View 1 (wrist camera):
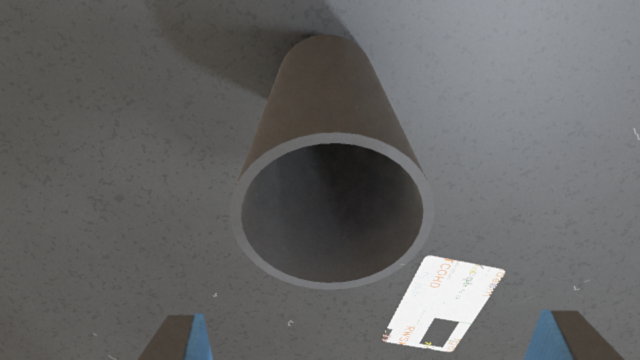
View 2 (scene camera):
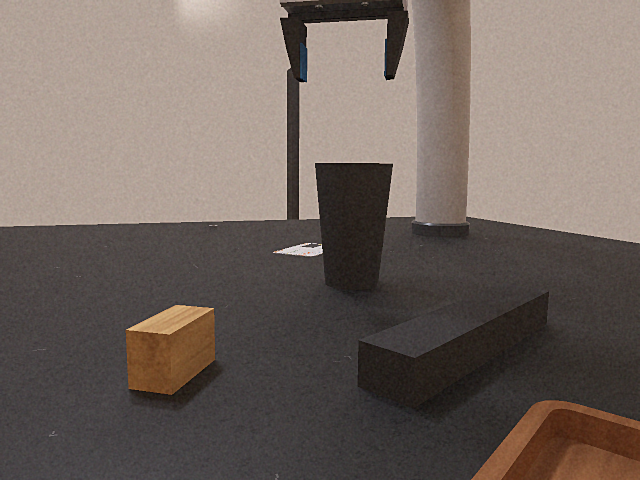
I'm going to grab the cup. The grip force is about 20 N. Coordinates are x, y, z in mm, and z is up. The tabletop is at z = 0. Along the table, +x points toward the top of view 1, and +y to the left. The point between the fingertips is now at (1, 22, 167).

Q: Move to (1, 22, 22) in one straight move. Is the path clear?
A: No.

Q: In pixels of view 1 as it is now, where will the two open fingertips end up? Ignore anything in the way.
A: (265, 52) and (414, 50)
